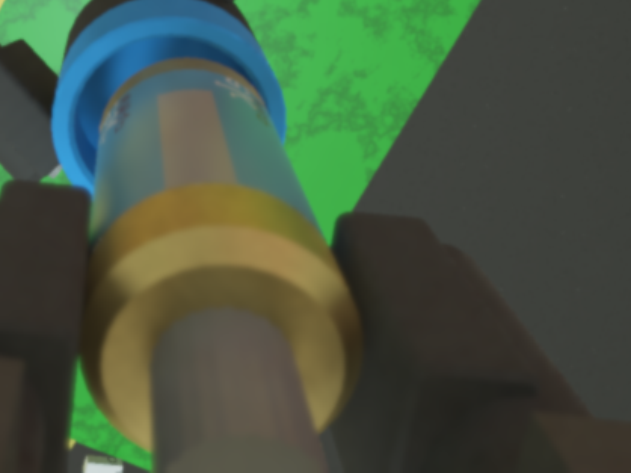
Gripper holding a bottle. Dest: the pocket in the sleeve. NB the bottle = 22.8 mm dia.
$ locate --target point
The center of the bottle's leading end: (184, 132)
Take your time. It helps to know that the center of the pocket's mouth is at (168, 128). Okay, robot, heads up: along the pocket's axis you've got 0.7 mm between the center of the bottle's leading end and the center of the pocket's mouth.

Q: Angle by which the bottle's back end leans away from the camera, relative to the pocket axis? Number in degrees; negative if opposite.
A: -3
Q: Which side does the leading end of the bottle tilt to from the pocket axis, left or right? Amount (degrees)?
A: Right, 1°
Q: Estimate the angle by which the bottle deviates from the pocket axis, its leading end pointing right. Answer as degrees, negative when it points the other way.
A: 1
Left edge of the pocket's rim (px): (75, 142)
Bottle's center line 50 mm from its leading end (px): (230, 423)
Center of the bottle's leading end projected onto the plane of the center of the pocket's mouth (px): (183, 130)
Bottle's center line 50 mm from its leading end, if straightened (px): (242, 453)
